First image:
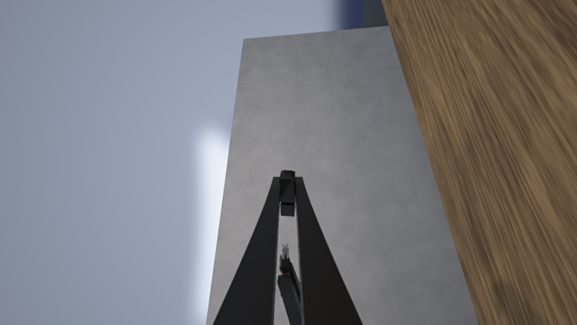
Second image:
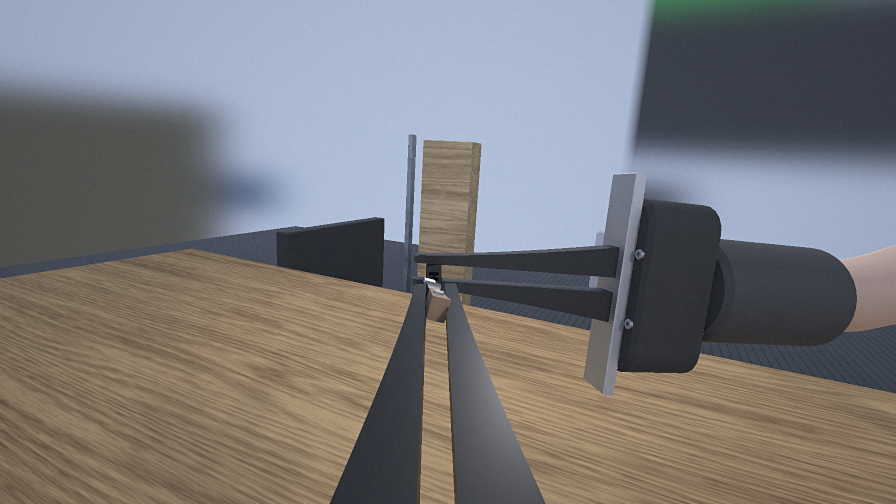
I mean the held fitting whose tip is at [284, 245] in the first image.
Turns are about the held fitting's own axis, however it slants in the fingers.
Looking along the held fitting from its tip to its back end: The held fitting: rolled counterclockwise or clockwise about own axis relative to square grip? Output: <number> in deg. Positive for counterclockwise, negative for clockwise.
+16
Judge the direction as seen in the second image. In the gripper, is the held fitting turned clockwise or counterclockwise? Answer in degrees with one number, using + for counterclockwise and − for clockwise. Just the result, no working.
-16
